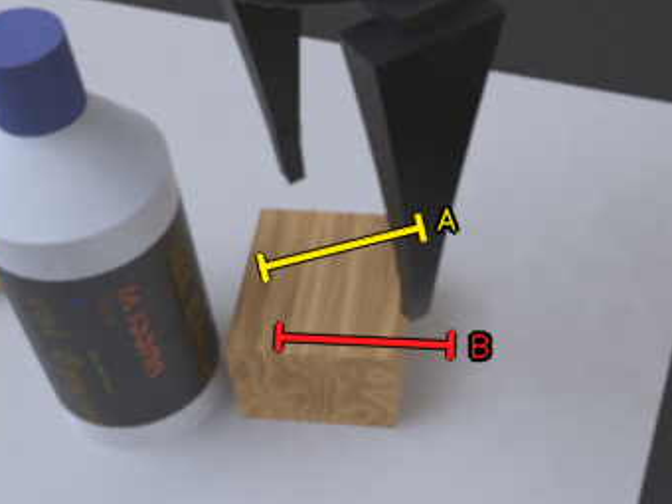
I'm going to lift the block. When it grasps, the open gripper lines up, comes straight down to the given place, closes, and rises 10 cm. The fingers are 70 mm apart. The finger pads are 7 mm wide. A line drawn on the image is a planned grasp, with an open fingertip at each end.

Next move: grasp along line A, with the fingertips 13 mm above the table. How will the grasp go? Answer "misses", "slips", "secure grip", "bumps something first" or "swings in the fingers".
slips
